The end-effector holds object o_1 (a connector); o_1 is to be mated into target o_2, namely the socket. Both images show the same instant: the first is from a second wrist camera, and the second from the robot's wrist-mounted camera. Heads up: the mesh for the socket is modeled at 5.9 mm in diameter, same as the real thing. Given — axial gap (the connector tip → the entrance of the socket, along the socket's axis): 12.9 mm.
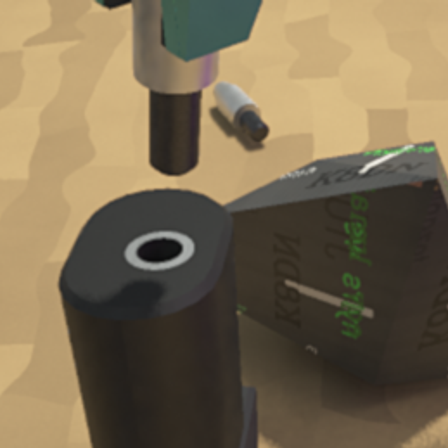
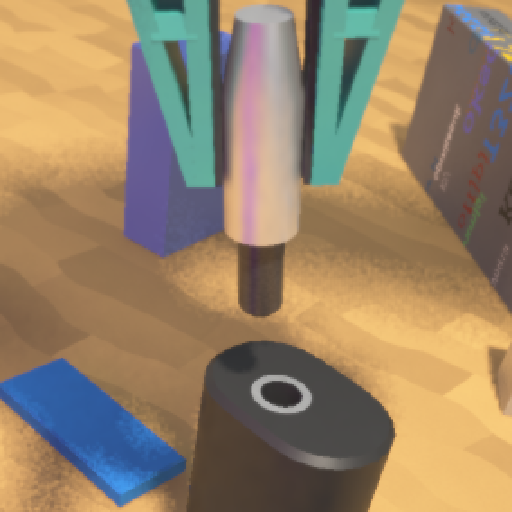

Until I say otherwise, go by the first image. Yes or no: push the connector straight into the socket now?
No. Tilt the connector's tail end 6° left and 6° farther from the camera, pivoting on its bottom. Shift the connector 0.003 m left and 0.004 m farther from the camera. Then guide it straight in.
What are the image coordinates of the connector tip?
(173,166)
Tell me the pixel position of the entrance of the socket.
(159,250)
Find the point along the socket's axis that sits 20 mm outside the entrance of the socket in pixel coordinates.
(141,91)
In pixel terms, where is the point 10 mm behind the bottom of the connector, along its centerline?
(175,81)
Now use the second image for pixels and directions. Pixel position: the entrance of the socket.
(281,394)
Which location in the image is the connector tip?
(260,308)
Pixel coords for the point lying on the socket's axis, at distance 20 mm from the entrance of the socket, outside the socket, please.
(310,261)
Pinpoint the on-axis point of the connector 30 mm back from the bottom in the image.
(263,45)
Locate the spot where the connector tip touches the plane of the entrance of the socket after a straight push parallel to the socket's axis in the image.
(245,390)
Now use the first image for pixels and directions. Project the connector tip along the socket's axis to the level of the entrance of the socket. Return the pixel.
(183,266)
